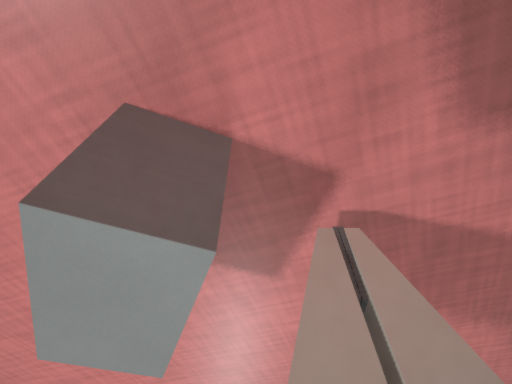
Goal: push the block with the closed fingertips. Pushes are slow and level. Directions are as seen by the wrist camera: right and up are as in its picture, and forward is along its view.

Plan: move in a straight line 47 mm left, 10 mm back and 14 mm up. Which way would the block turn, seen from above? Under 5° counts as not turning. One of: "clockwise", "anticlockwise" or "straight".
anticlockwise

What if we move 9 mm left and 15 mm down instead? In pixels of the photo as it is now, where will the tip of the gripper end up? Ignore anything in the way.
(306, 286)

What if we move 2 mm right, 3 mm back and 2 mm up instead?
(341, 237)
